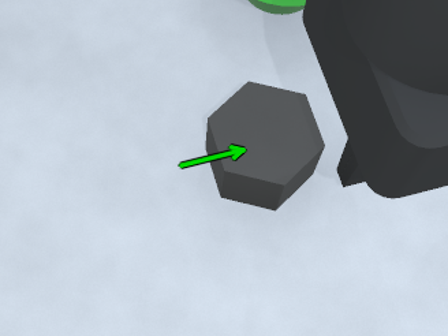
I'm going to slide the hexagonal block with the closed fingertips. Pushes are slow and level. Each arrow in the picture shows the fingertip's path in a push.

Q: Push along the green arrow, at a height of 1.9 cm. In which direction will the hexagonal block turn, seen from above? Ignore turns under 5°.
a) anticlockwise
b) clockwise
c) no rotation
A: c
